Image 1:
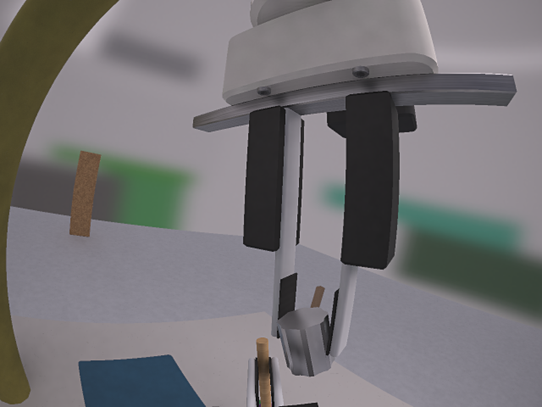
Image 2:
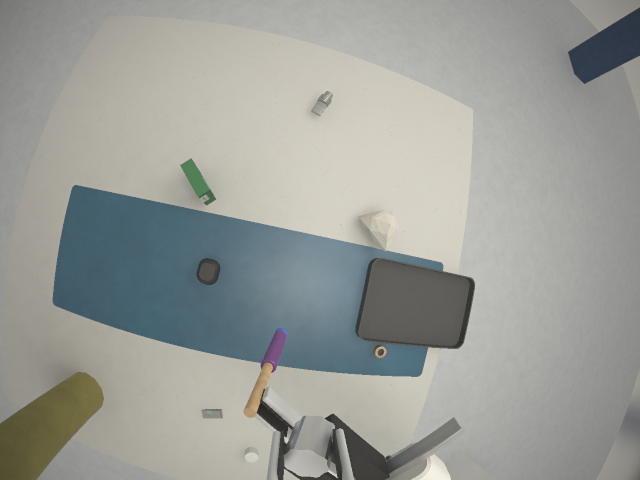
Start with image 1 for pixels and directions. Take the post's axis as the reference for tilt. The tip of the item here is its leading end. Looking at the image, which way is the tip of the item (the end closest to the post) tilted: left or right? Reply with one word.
right
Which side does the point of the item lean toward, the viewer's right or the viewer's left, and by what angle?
The viewer's right, 10.0°
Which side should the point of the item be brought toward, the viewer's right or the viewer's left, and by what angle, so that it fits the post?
The viewer's left, 10.0°
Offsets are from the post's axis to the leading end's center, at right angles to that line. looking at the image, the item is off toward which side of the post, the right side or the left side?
the right side
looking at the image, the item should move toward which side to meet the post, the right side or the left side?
the left side
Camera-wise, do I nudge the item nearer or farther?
farther
